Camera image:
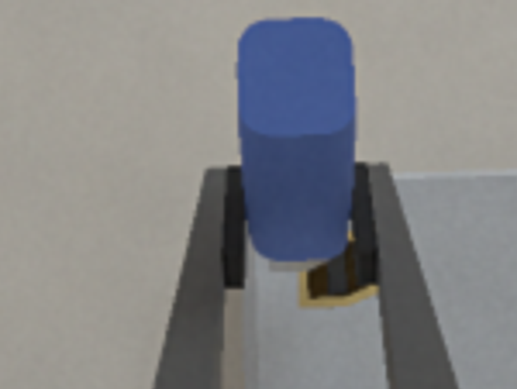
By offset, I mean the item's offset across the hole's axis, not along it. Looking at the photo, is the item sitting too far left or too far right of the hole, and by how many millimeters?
Too far left, 4.8 mm

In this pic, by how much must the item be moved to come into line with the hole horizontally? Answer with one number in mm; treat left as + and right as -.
-4.8 mm

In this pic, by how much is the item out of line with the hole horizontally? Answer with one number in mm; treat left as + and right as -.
+4.8 mm

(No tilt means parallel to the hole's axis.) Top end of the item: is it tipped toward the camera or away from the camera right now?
toward

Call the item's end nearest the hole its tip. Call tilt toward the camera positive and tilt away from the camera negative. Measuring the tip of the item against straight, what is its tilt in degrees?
-9°

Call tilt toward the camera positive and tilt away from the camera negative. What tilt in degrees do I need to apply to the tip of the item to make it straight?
+9°
